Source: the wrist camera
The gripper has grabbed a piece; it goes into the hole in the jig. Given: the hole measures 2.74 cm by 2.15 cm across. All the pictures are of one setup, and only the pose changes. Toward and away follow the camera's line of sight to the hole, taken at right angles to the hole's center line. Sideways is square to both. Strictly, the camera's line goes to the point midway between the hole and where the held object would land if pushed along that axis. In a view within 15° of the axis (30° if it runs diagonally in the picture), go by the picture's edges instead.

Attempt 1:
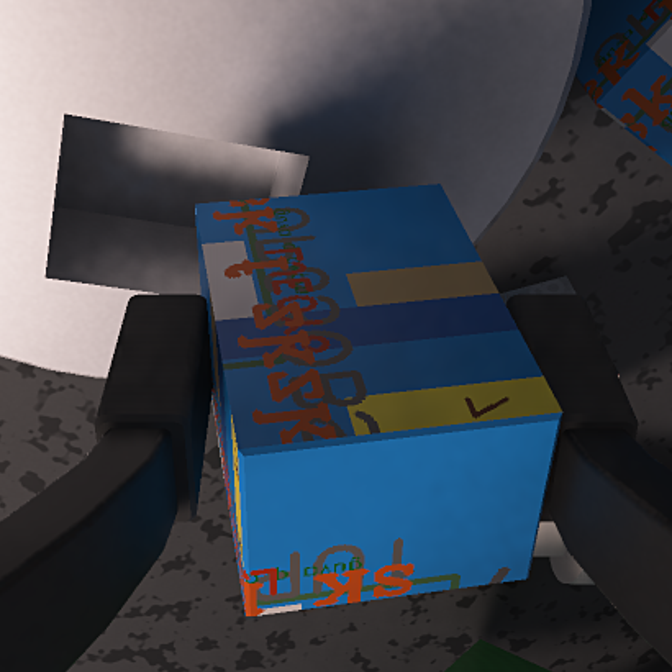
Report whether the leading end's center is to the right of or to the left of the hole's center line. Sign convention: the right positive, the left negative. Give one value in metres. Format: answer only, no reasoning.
0.0157

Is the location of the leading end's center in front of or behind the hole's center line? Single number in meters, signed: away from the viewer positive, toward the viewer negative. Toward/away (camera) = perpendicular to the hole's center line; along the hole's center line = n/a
0.0042

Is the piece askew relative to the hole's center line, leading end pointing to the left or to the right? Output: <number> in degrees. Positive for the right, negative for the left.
-4

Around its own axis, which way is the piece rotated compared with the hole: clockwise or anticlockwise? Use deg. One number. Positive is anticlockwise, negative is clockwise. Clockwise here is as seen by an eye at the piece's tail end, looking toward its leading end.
14

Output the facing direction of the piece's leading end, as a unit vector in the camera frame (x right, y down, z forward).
[-0.17, -0.62, 0.77]

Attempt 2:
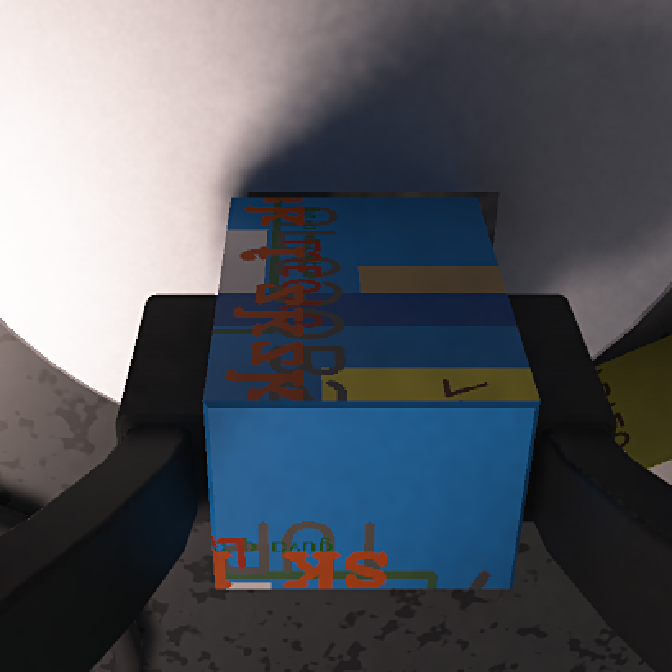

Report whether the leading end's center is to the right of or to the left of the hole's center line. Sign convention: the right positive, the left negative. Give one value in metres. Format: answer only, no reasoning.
-0.0021

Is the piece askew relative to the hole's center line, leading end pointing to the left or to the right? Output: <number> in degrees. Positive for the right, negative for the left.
0

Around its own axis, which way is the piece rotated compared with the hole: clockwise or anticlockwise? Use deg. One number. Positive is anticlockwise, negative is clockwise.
0

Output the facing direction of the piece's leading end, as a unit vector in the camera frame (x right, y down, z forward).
[0.00, -0.55, 0.84]

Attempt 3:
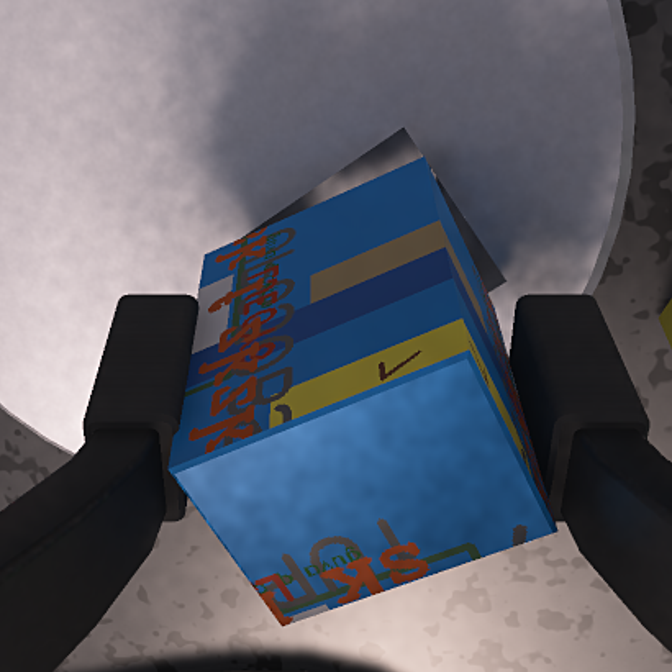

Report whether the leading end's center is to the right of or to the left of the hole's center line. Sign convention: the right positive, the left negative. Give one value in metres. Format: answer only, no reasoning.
-0.0002

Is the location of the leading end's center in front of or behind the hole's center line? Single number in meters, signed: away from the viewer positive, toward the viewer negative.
0.0001

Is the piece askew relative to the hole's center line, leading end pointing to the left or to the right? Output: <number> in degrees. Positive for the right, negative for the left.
-13

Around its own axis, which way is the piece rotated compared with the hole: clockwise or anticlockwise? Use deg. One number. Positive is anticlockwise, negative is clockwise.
-10

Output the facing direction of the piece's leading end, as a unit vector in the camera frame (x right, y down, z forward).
[0.00, -0.55, 0.84]

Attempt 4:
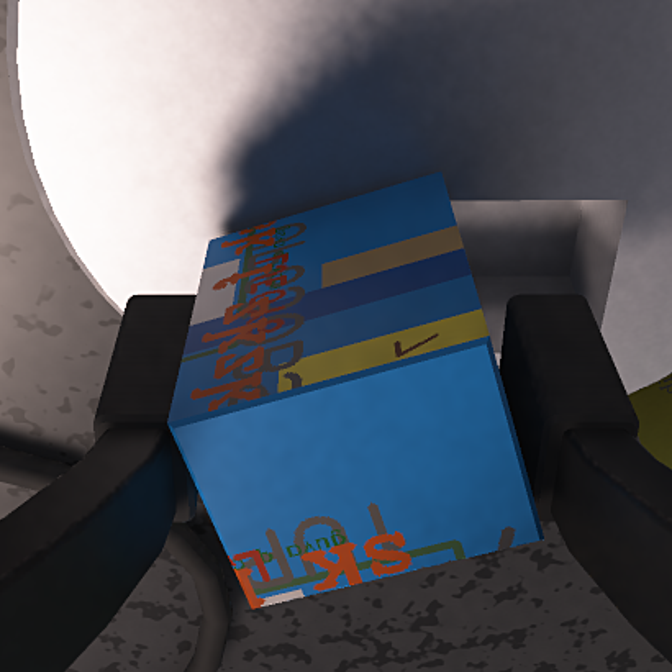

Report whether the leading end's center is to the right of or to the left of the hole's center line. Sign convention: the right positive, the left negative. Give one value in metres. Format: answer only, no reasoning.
-0.0165

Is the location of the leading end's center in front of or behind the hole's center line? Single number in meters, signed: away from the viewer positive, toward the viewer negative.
-0.0039

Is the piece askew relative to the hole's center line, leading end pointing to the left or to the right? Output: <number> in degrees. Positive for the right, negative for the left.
-1

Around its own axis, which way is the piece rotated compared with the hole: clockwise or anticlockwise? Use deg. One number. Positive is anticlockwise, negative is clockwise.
18

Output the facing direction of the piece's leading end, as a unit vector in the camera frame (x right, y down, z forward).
[0.01, -0.49, 0.87]

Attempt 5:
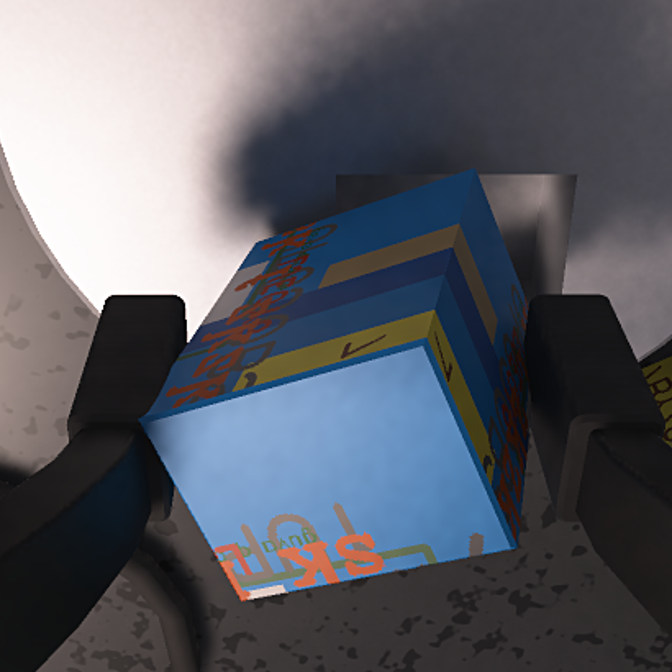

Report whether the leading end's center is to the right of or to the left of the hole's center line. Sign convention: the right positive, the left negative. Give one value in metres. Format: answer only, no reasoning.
-0.0067

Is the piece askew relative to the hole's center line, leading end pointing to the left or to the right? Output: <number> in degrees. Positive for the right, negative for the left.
13

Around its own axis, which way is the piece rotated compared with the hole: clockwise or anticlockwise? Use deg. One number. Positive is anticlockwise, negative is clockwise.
25

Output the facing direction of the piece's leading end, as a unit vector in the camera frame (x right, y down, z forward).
[0.23, -0.49, 0.84]
